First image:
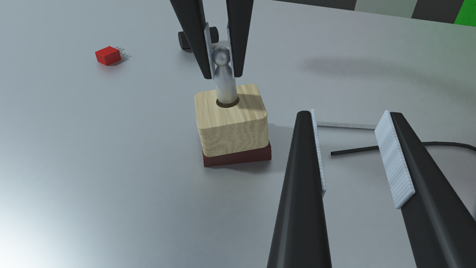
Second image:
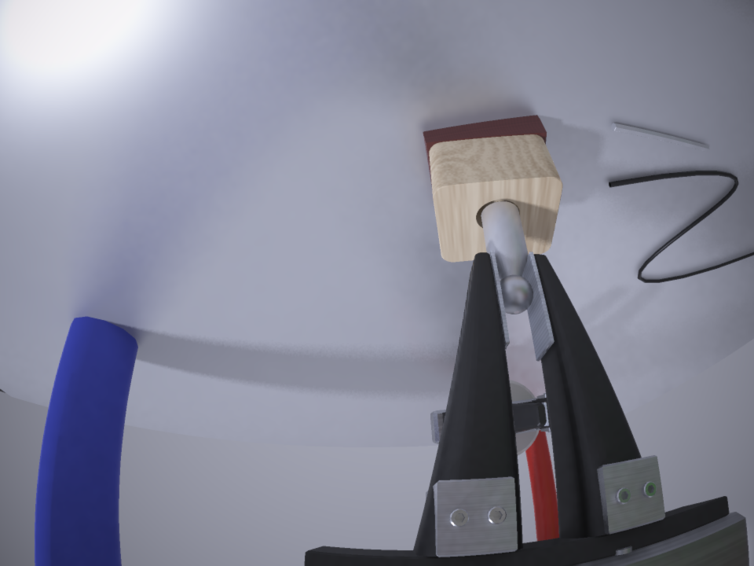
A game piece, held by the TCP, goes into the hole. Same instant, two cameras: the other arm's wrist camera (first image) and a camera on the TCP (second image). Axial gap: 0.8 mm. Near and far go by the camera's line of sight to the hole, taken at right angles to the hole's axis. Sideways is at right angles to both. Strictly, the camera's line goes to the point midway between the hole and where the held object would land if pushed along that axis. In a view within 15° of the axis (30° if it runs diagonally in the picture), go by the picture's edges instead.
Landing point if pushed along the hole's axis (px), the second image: (499, 211)
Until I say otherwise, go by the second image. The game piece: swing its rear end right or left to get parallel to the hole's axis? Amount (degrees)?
1 degree right
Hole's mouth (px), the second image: (498, 216)
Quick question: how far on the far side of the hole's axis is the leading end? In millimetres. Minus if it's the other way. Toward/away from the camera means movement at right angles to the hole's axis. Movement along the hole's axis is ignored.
-2.2
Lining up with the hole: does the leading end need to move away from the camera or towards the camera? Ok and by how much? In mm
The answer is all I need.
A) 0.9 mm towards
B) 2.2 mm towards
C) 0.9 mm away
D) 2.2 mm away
D
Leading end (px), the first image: (227, 97)
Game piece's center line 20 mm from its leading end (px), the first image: (224, 74)
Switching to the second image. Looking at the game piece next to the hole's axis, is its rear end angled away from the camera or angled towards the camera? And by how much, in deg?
3 degrees away
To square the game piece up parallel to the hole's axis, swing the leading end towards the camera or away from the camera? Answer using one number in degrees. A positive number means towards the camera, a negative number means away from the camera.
-3
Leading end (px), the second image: (499, 213)
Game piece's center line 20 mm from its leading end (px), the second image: (508, 258)
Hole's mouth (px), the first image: (227, 100)
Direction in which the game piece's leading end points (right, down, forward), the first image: [0.10, 0.71, 0.70]
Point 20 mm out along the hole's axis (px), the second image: (506, 258)
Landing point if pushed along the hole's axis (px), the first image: (227, 98)
